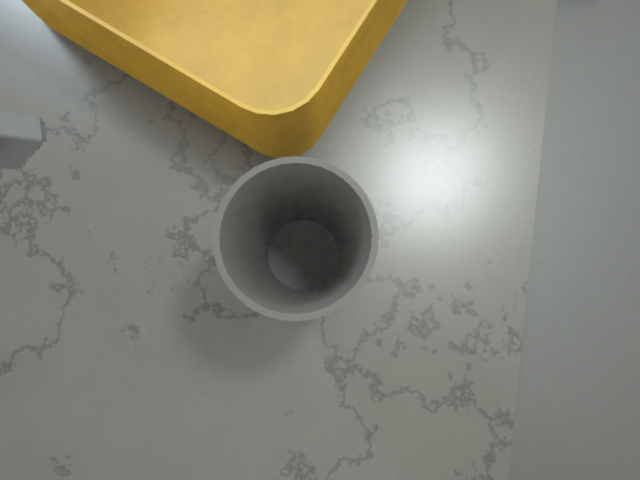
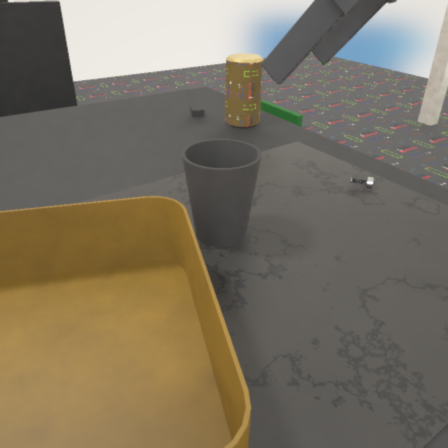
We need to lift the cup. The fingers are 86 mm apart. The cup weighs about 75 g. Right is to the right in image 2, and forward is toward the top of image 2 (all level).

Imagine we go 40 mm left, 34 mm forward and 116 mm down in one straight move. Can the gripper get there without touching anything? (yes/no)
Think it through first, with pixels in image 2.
Path of the gripper's tip: (295, 64) to (244, 169)
Height above the table: 189 mm to 73 mm
After 94 mm, a finger hits the cup at (239, 167).
Answer: no
